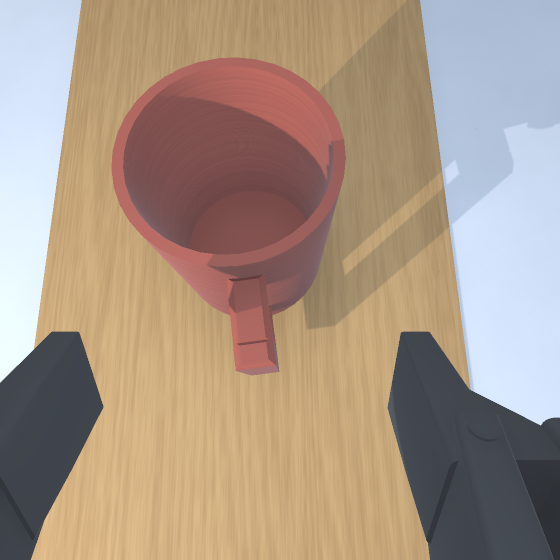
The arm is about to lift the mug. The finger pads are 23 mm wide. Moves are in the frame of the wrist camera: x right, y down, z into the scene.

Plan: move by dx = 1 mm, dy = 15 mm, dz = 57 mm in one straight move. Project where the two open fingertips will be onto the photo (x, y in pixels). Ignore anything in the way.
[167, 377] and [352, 377]

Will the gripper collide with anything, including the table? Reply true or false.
false

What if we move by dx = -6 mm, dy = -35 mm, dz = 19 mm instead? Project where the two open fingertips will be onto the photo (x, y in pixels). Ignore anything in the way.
[102, 229] and [350, 228]

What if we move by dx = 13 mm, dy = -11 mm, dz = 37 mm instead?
[187, 310] and [403, 310]

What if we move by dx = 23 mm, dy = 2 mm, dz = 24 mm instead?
[213, 360] and [451, 360]

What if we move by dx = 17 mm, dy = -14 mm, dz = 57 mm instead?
[210, 298] and [396, 297]

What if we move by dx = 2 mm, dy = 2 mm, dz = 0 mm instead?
[103, 382] and [404, 383]

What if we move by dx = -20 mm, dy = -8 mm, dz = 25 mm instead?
[62, 324] and [298, 324]
